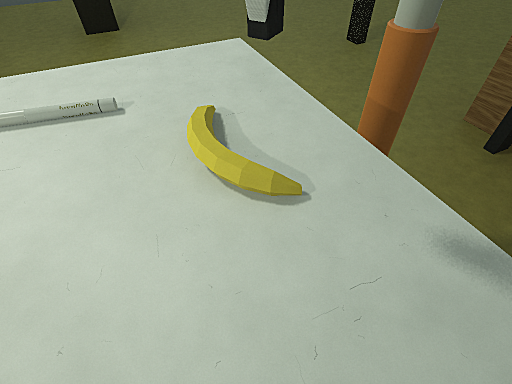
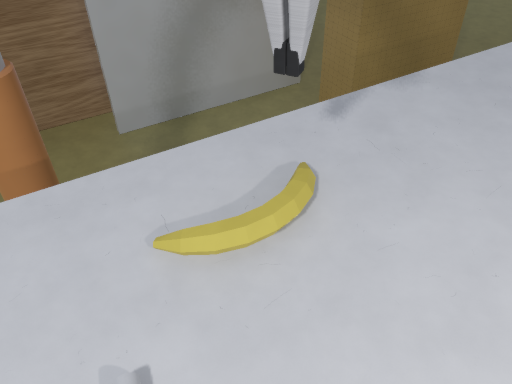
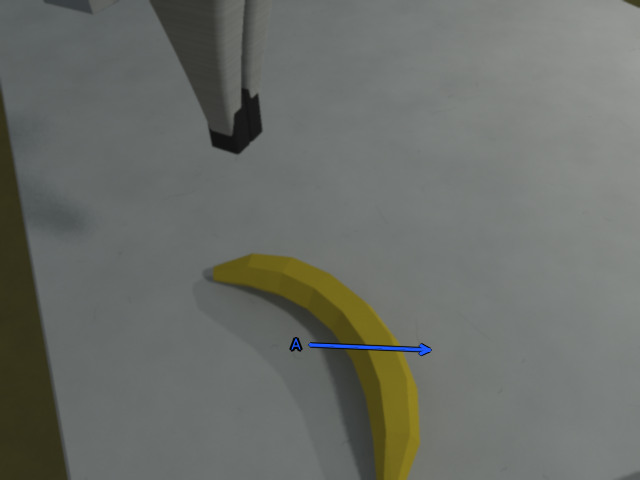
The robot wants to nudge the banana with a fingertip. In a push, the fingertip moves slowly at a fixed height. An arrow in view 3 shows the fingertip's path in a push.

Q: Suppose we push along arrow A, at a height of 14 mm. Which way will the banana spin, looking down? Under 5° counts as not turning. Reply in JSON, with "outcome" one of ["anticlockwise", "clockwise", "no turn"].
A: {"outcome": "anticlockwise"}
